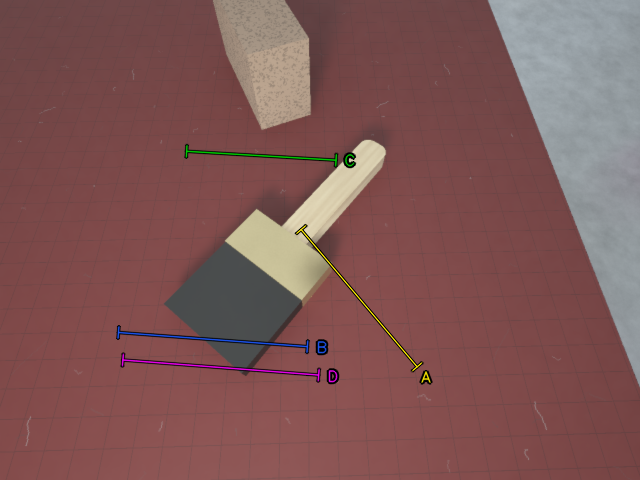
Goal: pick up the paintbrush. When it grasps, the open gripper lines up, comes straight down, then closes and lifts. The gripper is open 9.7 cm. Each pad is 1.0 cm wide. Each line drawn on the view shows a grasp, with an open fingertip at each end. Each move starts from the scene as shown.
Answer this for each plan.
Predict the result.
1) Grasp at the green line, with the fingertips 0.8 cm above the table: The fingers miss it, and close on air.
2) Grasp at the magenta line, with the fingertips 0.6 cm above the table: It slips out as the fingers close.
